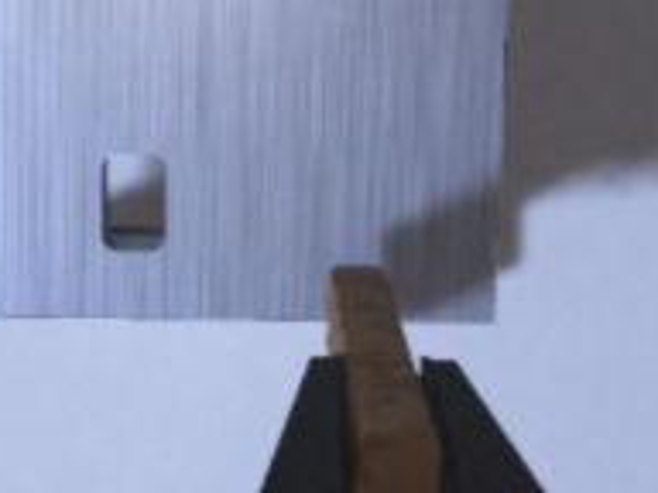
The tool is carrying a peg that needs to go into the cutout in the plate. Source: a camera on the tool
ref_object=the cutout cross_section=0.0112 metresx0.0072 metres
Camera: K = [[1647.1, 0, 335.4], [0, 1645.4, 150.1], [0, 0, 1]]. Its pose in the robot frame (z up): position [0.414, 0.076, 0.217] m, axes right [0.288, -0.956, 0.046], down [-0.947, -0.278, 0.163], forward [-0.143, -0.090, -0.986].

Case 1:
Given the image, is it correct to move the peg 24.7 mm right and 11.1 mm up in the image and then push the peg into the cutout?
No. That move goes the wrong way. Shift the peg 24.7 mm left and 11.1 mm up in the image. Then guide it straight in.
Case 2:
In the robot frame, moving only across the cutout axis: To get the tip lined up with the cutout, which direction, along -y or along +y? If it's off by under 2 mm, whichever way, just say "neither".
+y
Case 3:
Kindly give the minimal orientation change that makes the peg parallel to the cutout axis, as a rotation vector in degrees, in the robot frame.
[0, 0, 0]
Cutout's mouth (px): (133, 202)
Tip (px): (355, 311)
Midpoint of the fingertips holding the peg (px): (380, 385)
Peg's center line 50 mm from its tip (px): (391, 468)
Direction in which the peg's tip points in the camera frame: [-0.05, -0.16, 0.99]
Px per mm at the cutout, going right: 8.9
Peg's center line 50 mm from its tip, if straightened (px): (391, 471)
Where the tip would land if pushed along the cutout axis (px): (352, 295)
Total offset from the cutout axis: 27.1 mm
